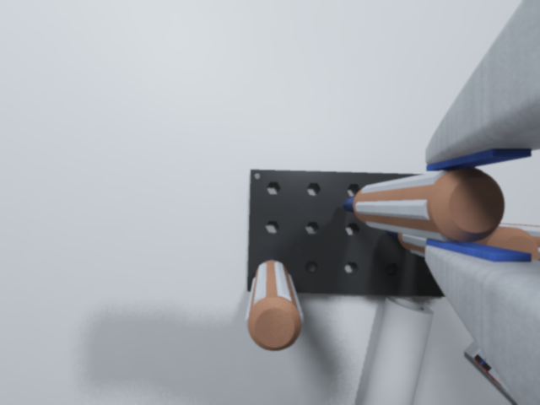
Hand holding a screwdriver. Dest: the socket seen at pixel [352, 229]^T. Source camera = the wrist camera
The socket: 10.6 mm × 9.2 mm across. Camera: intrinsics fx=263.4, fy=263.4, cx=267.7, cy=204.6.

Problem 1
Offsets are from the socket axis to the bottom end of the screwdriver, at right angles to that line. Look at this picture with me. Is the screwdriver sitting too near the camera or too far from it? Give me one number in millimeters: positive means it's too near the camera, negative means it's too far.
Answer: +10 mm
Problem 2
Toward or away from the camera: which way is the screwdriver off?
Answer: Toward the camera
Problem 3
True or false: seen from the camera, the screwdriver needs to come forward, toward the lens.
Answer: False
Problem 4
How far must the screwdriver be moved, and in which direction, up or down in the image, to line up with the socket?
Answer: 17 mm down
